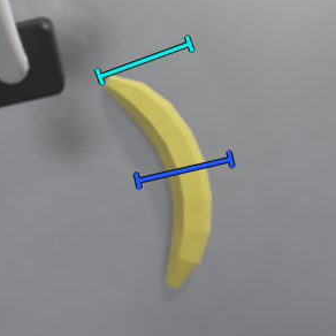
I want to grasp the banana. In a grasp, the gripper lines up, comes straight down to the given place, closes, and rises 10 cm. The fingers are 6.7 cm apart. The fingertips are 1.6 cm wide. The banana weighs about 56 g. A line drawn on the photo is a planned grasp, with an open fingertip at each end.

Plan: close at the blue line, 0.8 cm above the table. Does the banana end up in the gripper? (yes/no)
yes
